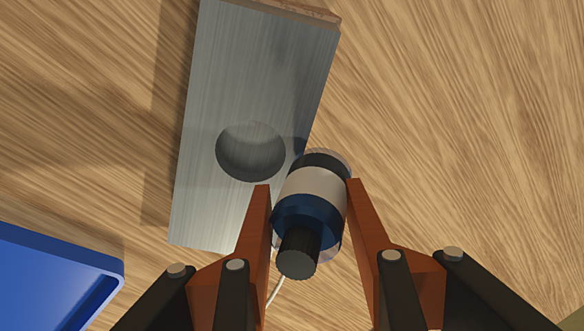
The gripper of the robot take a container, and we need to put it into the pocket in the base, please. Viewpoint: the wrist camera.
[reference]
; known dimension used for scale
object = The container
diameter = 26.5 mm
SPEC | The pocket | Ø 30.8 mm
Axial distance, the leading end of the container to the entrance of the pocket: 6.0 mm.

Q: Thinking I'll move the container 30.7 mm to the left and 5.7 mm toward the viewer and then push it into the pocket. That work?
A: No. Swing the container's rear end 12° to the right, pivoting on its leading end. Then make that move, and push it straight in.
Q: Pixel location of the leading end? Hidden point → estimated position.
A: [321, 172]
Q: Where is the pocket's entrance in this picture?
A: [250, 152]
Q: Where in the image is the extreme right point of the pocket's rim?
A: [285, 153]
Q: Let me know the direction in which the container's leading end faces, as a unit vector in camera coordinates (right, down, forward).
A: [0.21, -0.51, 0.83]
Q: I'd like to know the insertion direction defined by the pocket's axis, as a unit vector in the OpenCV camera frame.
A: [0.00, -0.50, 0.87]
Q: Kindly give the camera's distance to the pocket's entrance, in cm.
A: 17.8 cm
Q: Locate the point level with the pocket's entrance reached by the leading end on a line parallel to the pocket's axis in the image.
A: [320, 165]
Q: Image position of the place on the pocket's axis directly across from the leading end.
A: [249, 159]
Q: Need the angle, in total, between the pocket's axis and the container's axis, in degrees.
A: 12
